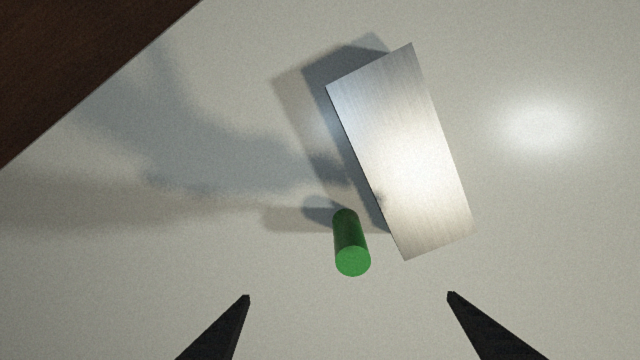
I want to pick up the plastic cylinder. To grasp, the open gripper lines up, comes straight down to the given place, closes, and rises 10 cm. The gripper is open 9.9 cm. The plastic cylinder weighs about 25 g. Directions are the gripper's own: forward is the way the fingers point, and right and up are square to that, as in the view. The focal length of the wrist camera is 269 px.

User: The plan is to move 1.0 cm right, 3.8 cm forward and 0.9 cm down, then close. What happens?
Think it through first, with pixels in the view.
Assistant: Open fingertips: (281, 268) and (434, 265)
Their height above the table: 6.7 cm
Way in: clear.
Between the pads: nothing. They close 0.5 cm short of it.
Answer: The fingers miss it, and close on air.

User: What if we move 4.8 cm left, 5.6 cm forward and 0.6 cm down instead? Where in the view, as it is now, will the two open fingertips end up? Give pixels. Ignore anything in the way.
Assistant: (204, 251) and (342, 248)

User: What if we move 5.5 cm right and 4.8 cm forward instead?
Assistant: (349, 246) and (497, 243)

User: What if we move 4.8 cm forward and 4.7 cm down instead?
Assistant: (273, 305) and (410, 303)
